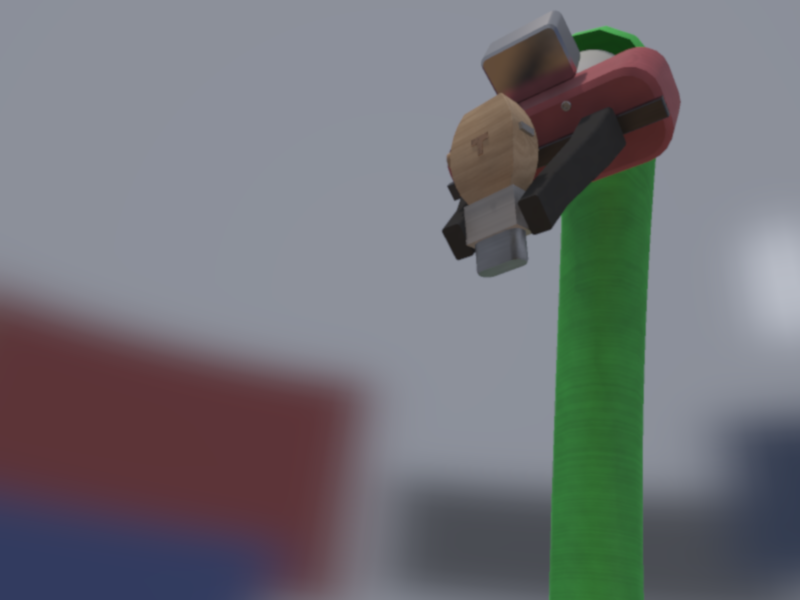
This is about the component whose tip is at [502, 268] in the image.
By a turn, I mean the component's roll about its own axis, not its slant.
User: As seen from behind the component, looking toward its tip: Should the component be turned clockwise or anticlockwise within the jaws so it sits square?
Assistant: Anticlockwise
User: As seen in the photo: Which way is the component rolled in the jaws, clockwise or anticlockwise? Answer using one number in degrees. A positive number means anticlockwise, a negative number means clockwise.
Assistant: +9
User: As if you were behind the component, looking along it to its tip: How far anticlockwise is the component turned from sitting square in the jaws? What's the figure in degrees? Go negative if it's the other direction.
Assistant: -9
